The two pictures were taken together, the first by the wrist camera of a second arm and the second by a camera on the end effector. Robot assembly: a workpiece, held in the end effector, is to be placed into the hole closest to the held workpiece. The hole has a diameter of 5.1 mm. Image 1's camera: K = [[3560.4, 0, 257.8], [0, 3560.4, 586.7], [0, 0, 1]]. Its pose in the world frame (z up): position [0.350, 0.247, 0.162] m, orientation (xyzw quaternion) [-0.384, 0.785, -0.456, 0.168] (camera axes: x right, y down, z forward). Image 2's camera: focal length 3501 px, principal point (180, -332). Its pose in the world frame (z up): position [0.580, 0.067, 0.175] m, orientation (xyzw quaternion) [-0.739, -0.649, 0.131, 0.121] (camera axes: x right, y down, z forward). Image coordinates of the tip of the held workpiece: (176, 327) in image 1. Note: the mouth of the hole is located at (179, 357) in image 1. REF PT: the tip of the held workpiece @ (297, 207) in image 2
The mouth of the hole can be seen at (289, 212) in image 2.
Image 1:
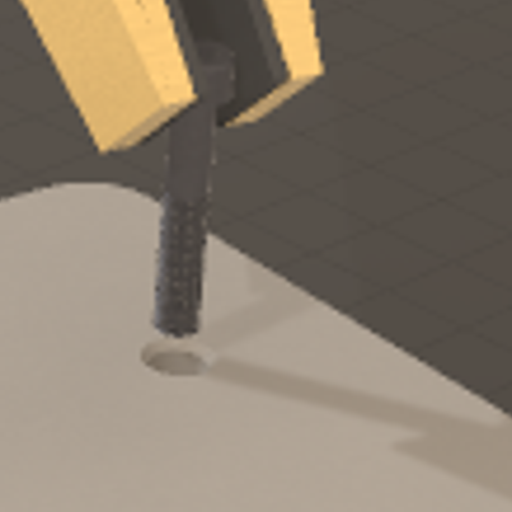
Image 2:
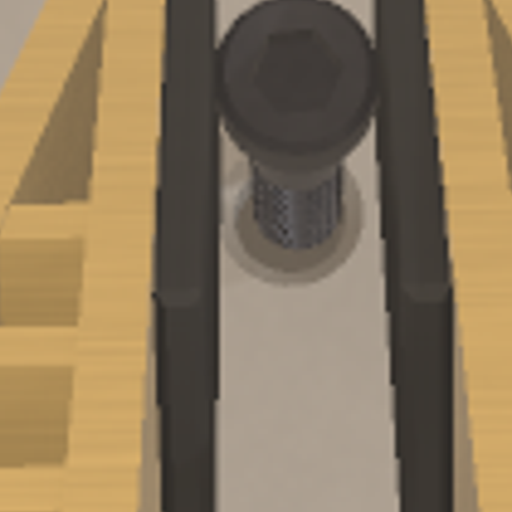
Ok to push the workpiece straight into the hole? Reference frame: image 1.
Yes. It's lined up and straight, so push it straight in.
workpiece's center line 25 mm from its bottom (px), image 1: (197, 51)
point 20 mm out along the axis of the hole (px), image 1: (197, 141)
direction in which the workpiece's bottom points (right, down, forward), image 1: [-0.08, 0.84, 0.53]
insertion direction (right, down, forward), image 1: [-0.09, 0.84, 0.53]
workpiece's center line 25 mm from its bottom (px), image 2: (296, 71)
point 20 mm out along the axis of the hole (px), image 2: (285, 109)
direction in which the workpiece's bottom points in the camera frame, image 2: [0.03, 0.35, 0.94]
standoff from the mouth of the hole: 3 mm
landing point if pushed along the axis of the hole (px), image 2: (297, 220)
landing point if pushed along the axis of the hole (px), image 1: (173, 356)
